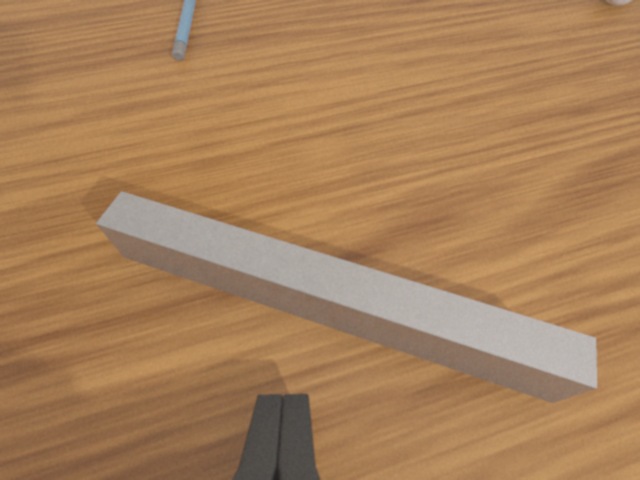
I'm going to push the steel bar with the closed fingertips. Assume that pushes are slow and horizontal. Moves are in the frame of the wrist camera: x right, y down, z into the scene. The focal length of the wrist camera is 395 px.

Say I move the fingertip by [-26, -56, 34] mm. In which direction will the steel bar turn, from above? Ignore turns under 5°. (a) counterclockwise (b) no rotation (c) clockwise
c

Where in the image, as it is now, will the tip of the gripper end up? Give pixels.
[231, 246]

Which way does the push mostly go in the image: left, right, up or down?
up

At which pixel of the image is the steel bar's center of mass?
[326, 291]

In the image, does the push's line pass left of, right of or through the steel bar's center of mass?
Left of it

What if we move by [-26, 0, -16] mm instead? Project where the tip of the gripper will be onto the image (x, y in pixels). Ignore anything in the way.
[192, 432]

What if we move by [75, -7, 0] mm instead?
[500, 388]
